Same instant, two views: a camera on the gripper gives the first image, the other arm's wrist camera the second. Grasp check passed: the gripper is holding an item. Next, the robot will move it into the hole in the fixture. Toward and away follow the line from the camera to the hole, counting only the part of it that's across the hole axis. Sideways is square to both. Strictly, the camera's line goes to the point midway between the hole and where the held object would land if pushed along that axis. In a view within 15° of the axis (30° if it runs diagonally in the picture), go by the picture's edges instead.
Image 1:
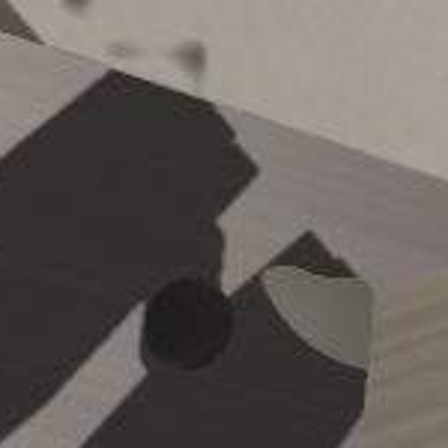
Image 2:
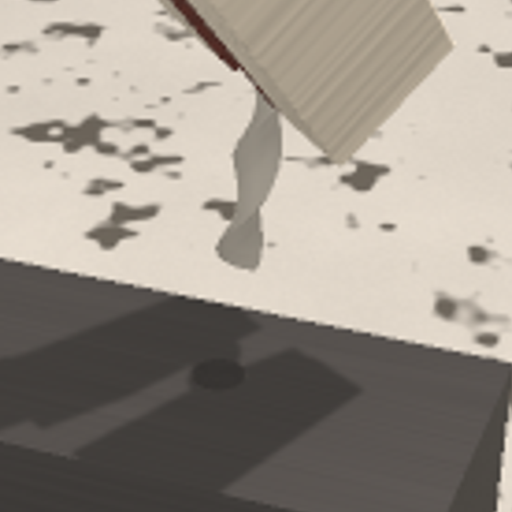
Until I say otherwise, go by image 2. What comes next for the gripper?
Tilt the item's tail end 8° left and 11° farther from the camera, pivoting on its leading end. Shift the item 1.8 mm left and 3.8 mm closer to the camera. Then push it straight in.
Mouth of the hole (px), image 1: [189, 323]
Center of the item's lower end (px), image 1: [293, 285]
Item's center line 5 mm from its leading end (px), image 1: [344, 317]
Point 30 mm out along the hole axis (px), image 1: [431, 438]
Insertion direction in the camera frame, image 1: [-0.54, -0.17, 0.82]
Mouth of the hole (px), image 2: [218, 374]
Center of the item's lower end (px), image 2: [237, 260]
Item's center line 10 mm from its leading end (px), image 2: [253, 175]
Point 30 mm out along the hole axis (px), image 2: [216, 80]
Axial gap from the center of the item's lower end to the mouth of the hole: 10.3 mm
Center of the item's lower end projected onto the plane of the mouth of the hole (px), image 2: [236, 352]
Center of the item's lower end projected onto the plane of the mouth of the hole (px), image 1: [217, 254]
